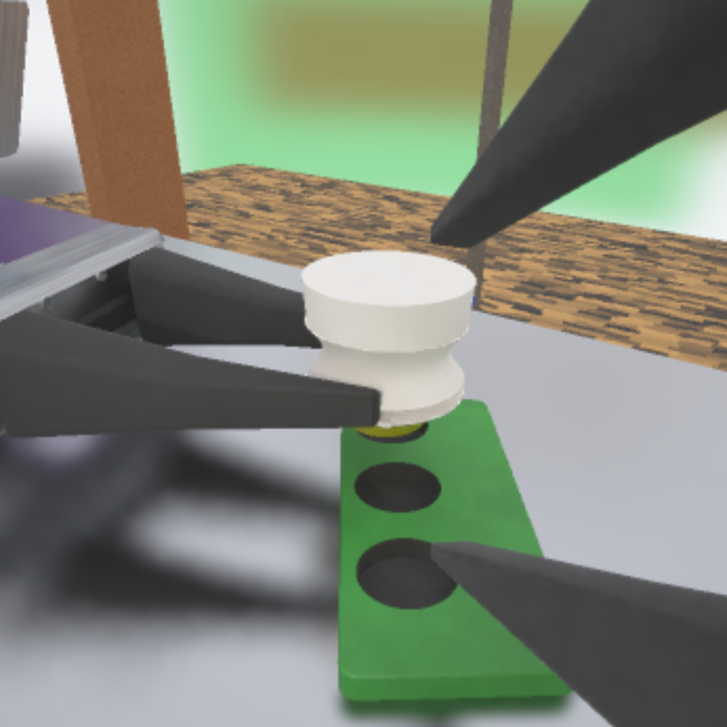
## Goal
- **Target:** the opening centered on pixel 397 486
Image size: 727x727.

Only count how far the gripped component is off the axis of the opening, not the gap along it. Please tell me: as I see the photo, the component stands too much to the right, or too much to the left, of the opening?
Too much to the left

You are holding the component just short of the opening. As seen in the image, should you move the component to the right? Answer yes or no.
Yes

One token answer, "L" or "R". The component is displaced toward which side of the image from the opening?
L

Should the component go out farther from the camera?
No
